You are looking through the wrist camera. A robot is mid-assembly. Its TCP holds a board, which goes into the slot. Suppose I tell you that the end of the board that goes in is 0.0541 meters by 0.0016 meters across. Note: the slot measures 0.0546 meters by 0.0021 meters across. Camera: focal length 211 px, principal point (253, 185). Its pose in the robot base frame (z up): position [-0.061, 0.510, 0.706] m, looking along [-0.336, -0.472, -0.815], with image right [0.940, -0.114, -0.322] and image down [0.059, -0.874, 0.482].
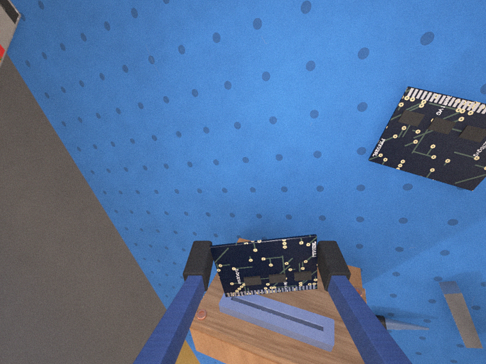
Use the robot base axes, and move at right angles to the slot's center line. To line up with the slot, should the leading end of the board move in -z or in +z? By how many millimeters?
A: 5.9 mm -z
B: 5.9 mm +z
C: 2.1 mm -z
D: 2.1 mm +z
B
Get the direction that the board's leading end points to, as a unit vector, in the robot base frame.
[0.03, -1.00, 0.00]
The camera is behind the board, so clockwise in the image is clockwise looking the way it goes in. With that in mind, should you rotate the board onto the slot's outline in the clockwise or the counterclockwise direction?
Rotate it in the clockwise direction.
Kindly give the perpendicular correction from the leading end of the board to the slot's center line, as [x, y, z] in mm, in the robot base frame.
[4.1, -0.5, 5.9]
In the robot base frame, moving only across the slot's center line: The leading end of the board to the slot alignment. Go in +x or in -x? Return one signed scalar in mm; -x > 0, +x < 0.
-4.1
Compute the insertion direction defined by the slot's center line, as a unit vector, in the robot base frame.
[-0.12, -0.99, 0.00]
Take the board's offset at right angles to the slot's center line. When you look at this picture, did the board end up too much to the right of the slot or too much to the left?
left
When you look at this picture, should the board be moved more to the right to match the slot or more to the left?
right
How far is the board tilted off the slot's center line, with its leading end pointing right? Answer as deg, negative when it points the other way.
9
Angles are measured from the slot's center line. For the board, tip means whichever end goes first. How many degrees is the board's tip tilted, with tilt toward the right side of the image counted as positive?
9°
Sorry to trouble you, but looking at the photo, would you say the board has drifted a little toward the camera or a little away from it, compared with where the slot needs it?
away
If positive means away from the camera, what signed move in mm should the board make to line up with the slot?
-6.5 mm
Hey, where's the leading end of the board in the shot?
(270, 292)
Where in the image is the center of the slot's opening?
(274, 312)
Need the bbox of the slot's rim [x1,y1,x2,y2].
[231, 296, 322, 330]
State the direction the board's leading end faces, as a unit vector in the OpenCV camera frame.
[0.14, 0.88, 0.46]
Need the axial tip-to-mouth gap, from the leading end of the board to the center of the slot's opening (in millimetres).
8.5 mm
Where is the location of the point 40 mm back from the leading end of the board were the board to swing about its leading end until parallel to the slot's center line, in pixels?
(274, 243)
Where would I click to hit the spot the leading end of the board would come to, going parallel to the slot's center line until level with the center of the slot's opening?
(270, 300)
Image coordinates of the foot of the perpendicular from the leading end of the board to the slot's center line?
(275, 303)
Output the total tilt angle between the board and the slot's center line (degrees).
9°
